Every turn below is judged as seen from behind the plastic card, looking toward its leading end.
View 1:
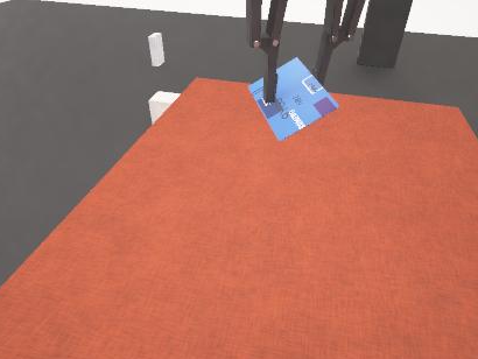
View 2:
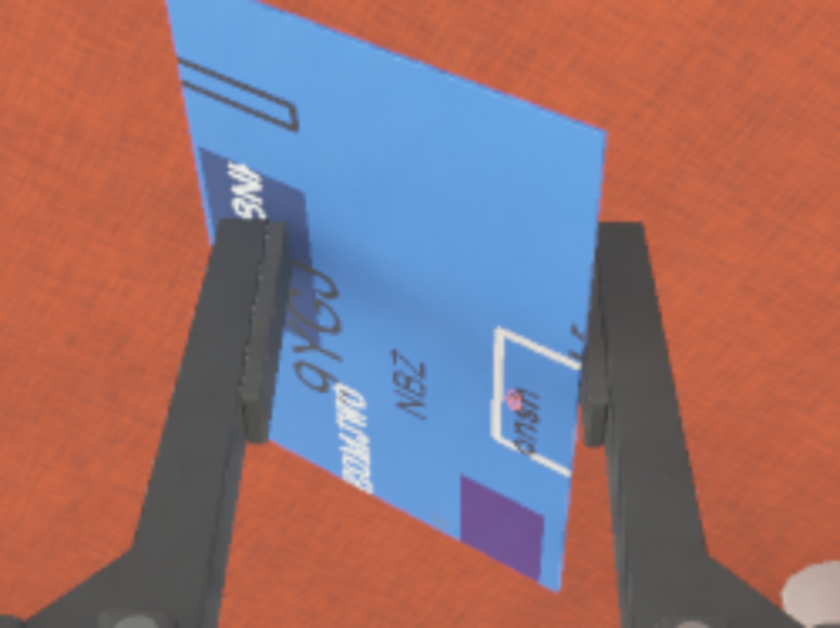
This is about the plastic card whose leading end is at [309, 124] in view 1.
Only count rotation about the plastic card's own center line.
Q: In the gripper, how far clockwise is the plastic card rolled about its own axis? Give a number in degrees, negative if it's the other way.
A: +30
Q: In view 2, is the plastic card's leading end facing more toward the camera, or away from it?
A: Away
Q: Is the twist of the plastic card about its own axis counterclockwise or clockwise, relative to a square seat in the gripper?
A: Clockwise
